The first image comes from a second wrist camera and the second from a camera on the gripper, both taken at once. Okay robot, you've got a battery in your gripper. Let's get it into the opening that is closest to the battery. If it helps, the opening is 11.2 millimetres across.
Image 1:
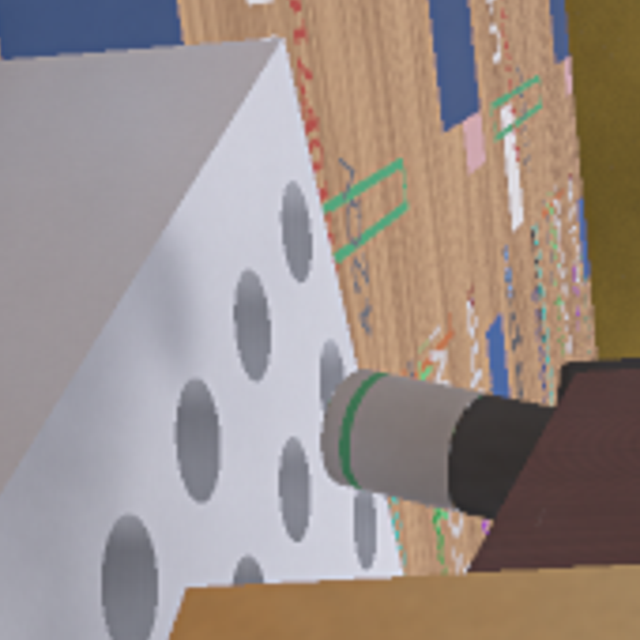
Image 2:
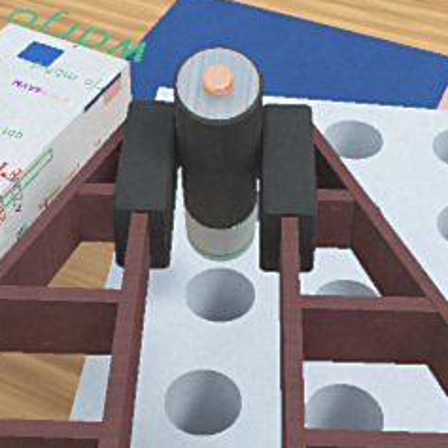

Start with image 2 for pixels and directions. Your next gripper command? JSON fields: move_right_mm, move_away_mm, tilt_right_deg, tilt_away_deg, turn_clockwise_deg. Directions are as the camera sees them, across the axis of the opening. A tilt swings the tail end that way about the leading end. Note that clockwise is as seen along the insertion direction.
{"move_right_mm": 0.0, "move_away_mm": -0.7, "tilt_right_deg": 1, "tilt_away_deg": 22, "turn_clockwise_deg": 0}
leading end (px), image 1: (351, 426)
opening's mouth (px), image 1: (199, 440)
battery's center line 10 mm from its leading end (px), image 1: (449, 447)
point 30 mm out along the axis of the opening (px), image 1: (533, 420)
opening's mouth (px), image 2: (220, 294)
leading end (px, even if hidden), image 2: (220, 229)
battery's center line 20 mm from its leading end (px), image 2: (219, 172)
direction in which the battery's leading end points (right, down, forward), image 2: [0.01, 0.51, 0.86]
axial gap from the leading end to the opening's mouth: 0.0137 m
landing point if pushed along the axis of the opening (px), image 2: (220, 290)
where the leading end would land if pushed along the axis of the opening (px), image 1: (201, 435)
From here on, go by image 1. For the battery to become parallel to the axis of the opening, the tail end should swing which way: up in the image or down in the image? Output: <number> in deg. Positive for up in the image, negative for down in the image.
13
